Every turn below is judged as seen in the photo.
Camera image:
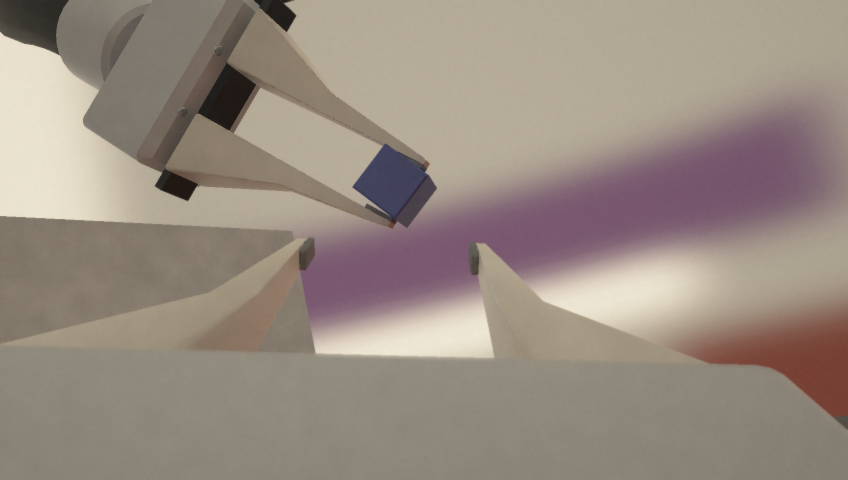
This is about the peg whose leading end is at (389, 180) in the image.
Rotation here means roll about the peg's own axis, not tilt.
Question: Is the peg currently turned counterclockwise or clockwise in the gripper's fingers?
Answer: clockwise
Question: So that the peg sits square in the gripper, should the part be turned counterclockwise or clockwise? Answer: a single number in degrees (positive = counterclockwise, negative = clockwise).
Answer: 7
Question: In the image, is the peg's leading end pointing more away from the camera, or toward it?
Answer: toward
